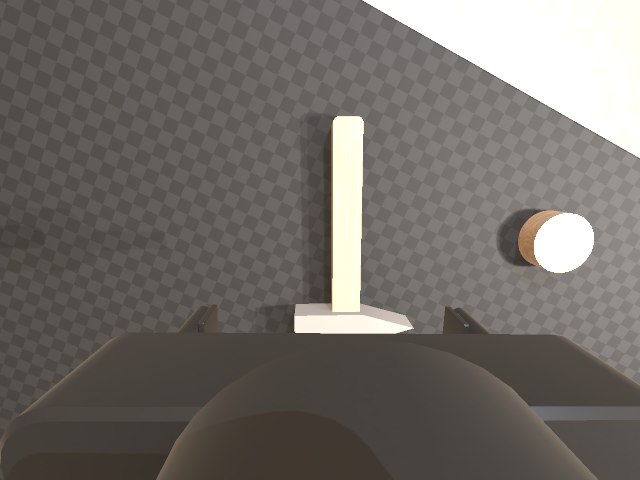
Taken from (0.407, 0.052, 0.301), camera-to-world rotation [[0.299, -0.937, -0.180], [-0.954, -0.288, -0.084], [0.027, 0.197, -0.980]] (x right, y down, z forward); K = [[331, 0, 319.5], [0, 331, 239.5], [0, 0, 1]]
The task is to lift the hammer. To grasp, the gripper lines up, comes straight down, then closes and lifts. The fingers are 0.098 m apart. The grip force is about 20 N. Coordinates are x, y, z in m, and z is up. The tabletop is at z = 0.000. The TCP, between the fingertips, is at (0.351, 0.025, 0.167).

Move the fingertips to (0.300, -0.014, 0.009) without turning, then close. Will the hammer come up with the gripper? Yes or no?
Yes
